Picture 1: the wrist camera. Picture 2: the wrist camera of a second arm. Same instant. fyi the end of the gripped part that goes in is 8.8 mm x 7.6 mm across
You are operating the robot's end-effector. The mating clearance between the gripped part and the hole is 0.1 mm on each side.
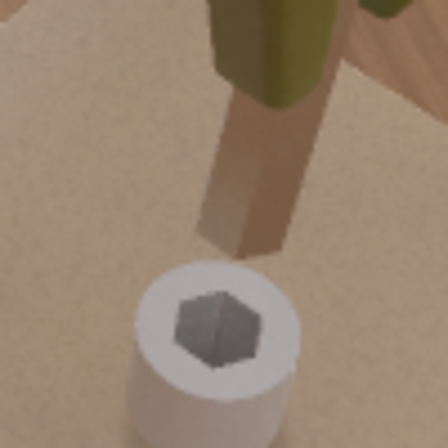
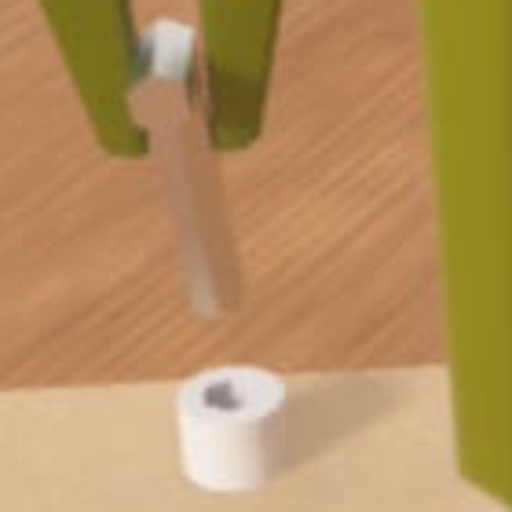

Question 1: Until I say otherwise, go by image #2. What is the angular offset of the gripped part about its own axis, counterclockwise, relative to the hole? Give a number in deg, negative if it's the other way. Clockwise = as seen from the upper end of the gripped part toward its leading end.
-1.8
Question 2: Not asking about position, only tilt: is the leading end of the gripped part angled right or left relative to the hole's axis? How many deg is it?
6.3° right
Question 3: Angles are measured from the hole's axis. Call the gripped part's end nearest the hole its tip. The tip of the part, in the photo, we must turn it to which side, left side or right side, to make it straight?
left
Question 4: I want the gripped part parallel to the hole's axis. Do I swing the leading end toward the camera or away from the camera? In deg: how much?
0.8° away
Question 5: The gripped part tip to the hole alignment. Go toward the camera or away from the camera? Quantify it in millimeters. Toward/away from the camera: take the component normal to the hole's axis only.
0 mm
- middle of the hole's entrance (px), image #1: (218, 328)
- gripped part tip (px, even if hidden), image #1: (239, 228)
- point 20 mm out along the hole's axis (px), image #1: (245, 194)
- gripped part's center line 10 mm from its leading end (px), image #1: (262, 148)
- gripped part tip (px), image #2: (221, 303)
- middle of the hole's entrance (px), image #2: (230, 394)
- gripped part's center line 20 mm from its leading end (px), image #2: (192, 178)
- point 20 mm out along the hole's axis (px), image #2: (219, 274)
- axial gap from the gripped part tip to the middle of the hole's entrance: 15 mm
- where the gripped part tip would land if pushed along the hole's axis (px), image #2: (229, 394)
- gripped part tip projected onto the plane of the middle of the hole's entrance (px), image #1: (219, 328)
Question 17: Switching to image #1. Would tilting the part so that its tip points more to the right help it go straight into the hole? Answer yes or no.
yes
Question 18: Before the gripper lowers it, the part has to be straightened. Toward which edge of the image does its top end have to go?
Left
